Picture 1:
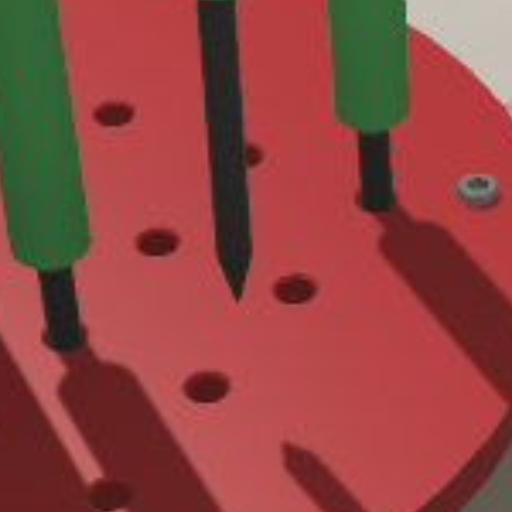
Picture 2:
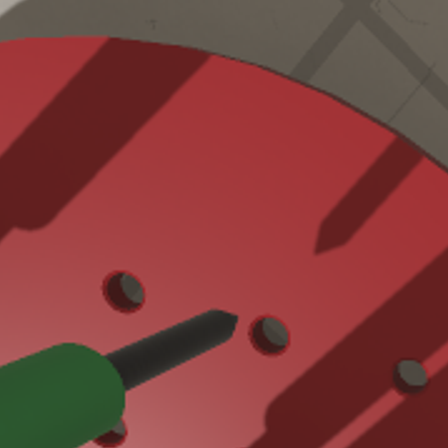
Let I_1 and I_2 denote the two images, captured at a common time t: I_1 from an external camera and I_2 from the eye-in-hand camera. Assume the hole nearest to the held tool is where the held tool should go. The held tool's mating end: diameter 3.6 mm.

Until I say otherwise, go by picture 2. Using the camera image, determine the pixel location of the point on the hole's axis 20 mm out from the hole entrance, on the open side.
(223, 368)

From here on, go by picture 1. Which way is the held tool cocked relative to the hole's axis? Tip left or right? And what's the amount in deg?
left, 1.3°

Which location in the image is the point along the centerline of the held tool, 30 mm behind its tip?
(217, 27)

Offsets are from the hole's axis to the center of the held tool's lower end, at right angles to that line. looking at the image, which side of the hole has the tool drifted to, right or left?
right

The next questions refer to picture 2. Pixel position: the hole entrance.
(269, 335)

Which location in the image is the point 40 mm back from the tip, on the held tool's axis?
(54, 401)

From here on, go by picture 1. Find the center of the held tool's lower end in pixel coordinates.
(237, 299)

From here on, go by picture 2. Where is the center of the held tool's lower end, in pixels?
(236, 317)

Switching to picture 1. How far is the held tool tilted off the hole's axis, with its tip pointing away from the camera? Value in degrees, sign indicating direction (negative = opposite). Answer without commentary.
-6.3

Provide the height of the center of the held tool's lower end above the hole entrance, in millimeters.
12 mm

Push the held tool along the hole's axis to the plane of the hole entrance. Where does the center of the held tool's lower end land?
(246, 389)

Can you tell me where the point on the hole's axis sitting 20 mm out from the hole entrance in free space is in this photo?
(189, 231)

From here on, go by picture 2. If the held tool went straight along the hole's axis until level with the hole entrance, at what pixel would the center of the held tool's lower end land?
(263, 301)

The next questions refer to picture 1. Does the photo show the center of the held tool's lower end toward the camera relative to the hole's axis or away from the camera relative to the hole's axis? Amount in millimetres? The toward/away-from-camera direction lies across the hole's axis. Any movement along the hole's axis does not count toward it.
toward, 1 mm

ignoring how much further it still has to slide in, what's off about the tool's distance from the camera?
it's too close

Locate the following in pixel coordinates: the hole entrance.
(206, 386)
